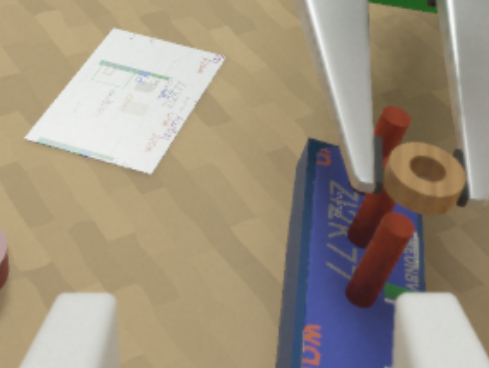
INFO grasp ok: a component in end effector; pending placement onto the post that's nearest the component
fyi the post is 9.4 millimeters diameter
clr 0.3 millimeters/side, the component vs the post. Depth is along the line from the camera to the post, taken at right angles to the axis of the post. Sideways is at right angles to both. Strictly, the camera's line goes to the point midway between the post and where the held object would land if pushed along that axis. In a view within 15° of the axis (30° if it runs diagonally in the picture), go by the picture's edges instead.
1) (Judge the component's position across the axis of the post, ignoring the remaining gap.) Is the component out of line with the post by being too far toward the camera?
Yes

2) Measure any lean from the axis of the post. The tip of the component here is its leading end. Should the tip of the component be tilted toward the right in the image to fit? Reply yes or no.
no

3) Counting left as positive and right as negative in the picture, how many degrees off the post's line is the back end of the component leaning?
4°

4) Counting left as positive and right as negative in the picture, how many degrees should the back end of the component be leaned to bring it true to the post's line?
-4°
